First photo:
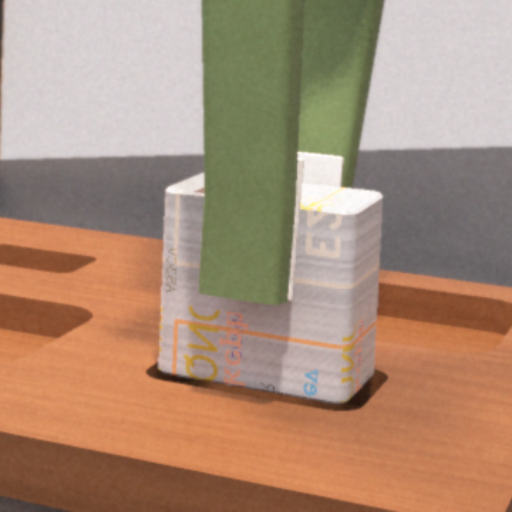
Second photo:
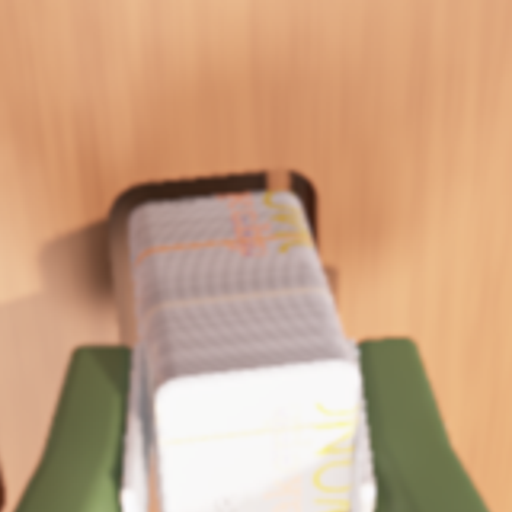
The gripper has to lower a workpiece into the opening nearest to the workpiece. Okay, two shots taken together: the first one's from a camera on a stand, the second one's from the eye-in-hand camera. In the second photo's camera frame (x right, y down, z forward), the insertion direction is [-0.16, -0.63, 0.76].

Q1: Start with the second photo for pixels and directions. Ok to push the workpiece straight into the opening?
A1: Yes. It's lined up and straight, so guide it straight in.
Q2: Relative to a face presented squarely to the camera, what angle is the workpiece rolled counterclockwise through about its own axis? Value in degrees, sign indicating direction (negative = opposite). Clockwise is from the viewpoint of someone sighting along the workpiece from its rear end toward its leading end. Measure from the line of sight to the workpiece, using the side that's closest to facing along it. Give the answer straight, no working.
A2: -8
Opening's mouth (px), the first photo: [267, 373]
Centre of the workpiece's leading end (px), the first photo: [266, 372]
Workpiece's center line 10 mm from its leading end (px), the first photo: [268, 323]
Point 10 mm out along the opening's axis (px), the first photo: [269, 325]
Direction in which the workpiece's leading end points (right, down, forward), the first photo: [-0.04, 1.00, 0.07]
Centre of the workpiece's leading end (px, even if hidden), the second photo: [218, 315]
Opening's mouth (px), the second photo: [218, 313]
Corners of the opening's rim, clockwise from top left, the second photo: [103, 185], [319, 164], [314, 421], [129, 443]
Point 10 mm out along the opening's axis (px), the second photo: [228, 358]
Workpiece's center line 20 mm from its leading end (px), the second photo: [239, 408]
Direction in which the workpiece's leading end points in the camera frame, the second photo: [-0.16, -0.63, 0.76]
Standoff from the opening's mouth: 0.2 mm
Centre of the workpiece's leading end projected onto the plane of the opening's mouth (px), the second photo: [218, 315]
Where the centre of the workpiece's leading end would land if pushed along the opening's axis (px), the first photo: [266, 373]
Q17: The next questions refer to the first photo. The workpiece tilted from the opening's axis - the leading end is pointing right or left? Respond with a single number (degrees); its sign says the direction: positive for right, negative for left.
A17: 0
